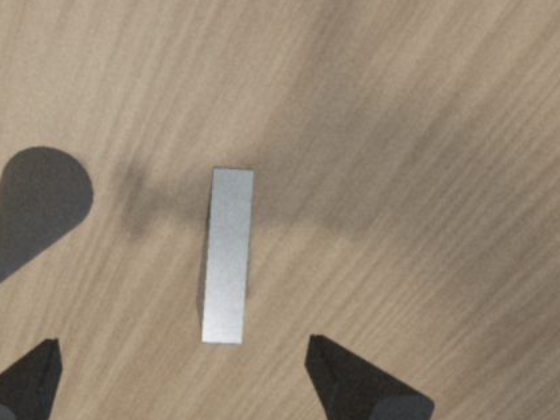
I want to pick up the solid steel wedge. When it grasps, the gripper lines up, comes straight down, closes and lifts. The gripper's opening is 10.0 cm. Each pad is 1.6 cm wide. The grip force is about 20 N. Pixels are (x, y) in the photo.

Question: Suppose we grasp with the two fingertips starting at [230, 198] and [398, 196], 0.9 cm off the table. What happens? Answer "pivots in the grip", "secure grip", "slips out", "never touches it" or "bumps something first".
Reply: bumps something first
